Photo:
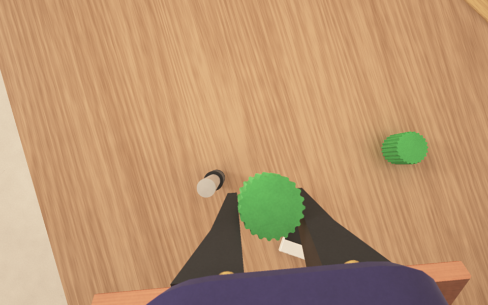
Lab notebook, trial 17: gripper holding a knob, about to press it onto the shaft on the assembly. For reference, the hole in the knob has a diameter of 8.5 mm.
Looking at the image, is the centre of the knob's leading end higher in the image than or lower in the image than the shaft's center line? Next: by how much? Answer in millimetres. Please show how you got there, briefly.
Leading end at (264, 200), shaft at (206, 188)
Gap along the axis ≈ 0.1 mm
Pushed straight on, it lands at (264, 200)
Its miss has a component of 12.3 px toward the bottom of the picture
Scale that way ≈ 2.31 px/mm
Offset = 12.3 / 2.31 = 5.3 mm
So: 5.3 mm lower
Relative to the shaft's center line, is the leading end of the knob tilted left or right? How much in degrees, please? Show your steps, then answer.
Leading end at (264, 200)
20 mm back along its center line: (270, 205)
If it were straight, that would be at (270, 205)
The difference has a component of 0.0 px right
At about 2.65 px/mm, that's 0.0 / 2.65 = 0.0 mm
Its back end leans asin(0.0 / 20) = 0° that way
So: 0°
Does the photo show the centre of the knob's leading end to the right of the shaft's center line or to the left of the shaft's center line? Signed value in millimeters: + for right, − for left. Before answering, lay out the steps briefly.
Leading end at (264, 200), shaft at (206, 188)
Gap along the axis ≈ 0.1 mm
Pushed straight on, it lands at (264, 200)
Its miss has a component of 58.7 px right
Scale that way ≈ 2.3 px/mm
Offset = 58.7 / 2.3 = 25.5 mm
So: 25.5
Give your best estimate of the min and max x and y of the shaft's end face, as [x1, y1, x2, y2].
[196, 178, 215, 197]
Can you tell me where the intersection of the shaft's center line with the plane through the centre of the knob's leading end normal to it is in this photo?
(206, 188)
